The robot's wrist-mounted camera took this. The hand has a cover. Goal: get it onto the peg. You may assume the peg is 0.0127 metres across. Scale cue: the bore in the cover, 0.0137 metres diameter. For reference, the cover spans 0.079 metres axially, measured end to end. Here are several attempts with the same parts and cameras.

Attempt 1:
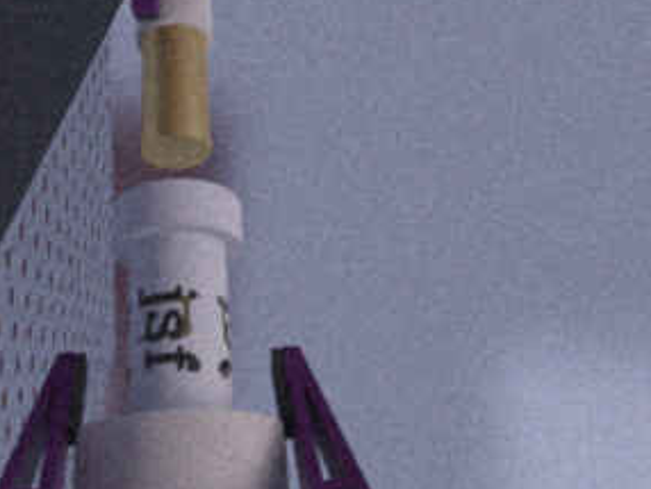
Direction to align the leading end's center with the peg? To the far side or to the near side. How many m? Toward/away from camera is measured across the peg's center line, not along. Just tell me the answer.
0.0000 m

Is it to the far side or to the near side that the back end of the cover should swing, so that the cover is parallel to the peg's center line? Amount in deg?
0.0°

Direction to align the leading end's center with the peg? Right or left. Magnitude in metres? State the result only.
0.0000 m

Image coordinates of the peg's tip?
[175, 152]

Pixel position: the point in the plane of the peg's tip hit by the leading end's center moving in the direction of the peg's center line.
[175, 152]

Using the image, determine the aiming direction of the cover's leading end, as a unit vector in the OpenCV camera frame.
[-0.03, -0.84, 0.55]

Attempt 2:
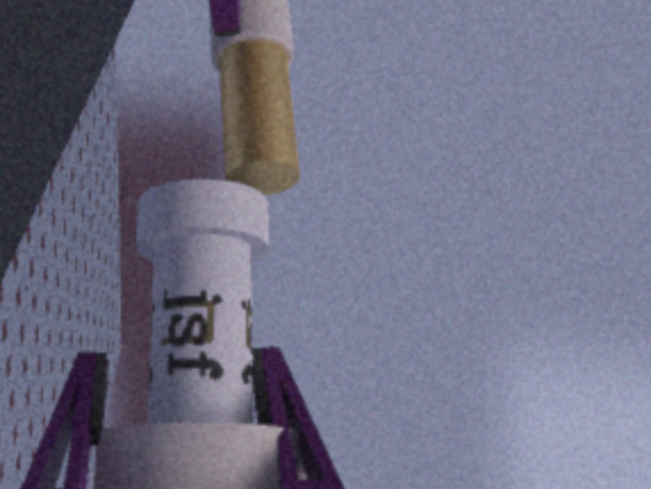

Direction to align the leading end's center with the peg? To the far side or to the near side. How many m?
0.0046 m to the near side

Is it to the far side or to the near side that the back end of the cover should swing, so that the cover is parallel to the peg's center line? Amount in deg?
4.7° to the near side

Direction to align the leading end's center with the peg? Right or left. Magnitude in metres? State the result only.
0.0104 m right

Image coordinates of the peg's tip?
[262, 179]

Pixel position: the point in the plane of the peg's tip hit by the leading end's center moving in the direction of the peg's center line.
[202, 194]

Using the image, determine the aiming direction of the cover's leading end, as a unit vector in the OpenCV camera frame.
[0.01, -0.88, 0.48]

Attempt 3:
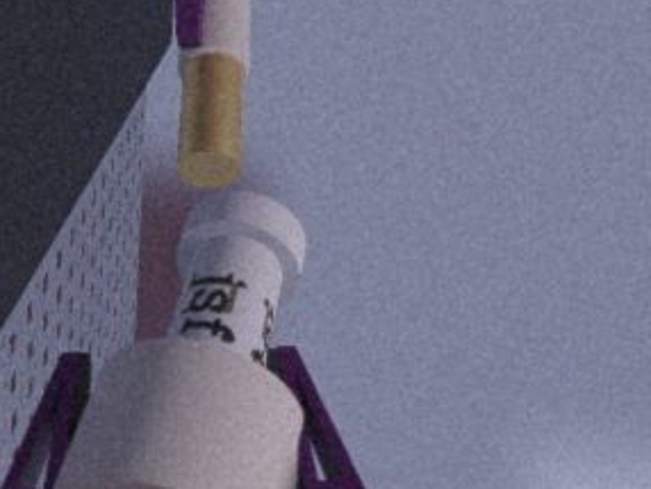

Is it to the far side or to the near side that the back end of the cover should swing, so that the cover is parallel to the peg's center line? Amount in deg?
17.7° to the far side

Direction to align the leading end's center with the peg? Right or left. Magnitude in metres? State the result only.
0.0073 m left

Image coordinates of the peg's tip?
[208, 170]

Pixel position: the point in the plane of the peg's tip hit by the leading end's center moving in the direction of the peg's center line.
[246, 171]

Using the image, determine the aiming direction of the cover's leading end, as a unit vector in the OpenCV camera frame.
[0.23, -0.55, 0.80]

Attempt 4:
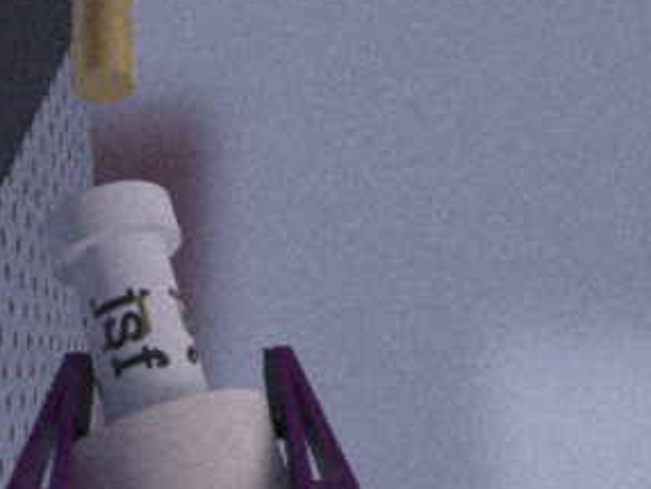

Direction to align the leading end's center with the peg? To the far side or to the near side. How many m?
0.0053 m to the far side

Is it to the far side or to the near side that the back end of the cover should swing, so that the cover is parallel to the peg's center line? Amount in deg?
1.6° to the far side

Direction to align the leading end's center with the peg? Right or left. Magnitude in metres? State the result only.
0.0002 m left

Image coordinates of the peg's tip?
[103, 86]

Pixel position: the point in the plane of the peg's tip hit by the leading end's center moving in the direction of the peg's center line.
[104, 71]

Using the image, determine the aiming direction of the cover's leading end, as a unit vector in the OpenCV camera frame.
[-0.30, -0.79, 0.53]

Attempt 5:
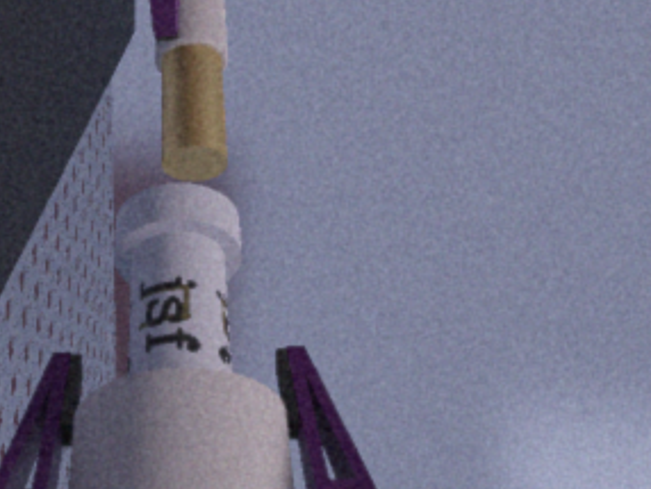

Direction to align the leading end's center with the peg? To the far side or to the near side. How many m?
0.0001 m to the far side

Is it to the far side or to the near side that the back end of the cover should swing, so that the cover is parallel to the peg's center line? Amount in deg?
10.4° to the far side

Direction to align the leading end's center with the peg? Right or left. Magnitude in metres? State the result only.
0.0035 m right

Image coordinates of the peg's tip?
[194, 164]

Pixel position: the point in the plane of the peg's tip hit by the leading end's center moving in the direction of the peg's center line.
[176, 164]

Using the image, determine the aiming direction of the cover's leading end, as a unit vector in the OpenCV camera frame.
[-0.04, -0.68, 0.73]

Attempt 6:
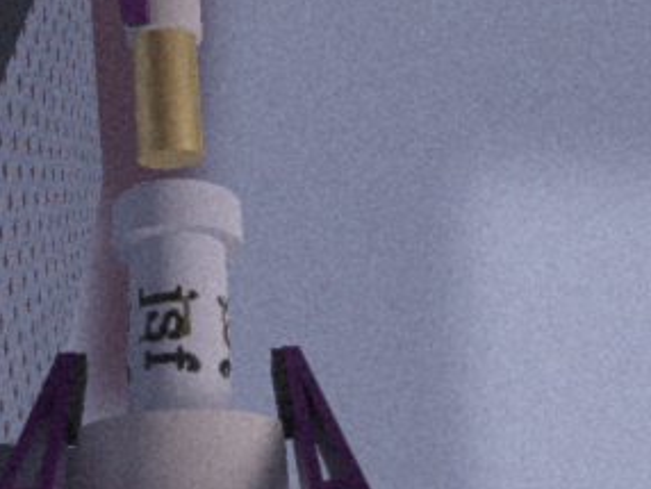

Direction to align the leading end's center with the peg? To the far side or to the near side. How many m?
0.0098 m to the far side

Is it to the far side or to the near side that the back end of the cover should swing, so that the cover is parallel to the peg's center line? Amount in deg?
11.9° to the far side

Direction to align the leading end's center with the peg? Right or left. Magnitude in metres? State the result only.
0.0006 m left

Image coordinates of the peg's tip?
[170, 159]

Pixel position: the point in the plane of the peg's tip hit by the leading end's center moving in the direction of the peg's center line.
[173, 143]

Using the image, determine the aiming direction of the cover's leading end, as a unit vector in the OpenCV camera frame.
[-0.03, -0.84, 0.55]

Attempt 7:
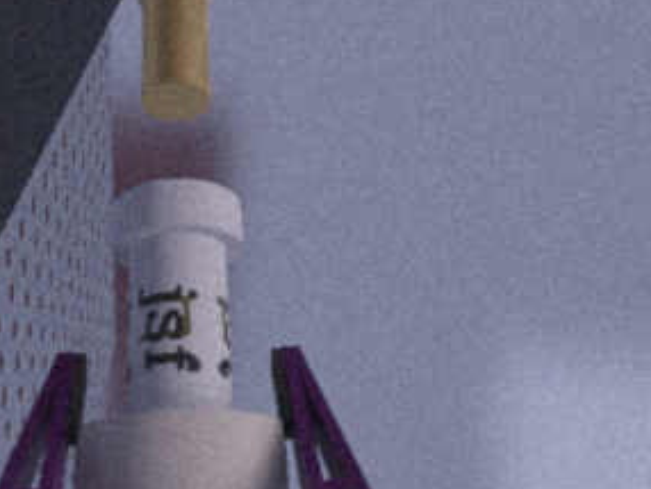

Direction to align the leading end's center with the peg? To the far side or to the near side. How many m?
0.0047 m to the near side

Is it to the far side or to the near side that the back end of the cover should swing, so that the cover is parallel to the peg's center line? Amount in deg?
0.0°

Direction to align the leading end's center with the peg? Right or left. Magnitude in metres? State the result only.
0.0002 m right

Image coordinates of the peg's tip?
[176, 102]

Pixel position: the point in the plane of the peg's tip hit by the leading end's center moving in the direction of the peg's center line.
[175, 115]

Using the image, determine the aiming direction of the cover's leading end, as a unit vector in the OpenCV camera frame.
[-0.03, -0.84, 0.55]

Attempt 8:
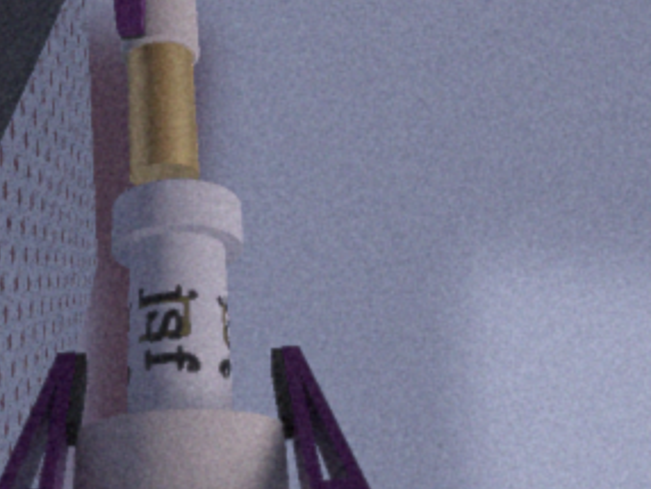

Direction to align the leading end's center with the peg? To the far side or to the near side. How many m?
0.0026 m to the far side

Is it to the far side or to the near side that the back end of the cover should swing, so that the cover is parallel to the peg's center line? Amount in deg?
5.9° to the far side

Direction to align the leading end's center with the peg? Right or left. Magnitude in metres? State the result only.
0.0019 m left

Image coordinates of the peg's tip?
[164, 176]

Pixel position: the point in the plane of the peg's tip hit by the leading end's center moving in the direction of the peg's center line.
[175, 170]

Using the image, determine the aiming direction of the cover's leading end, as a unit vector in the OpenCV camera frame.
[-0.03, -0.84, 0.55]
